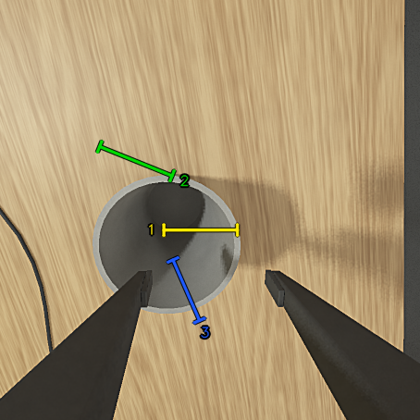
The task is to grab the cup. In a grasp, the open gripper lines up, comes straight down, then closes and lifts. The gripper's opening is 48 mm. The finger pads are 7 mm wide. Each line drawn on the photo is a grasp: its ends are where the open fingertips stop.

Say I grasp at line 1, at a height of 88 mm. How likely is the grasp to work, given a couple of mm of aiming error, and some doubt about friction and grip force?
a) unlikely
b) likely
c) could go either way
b
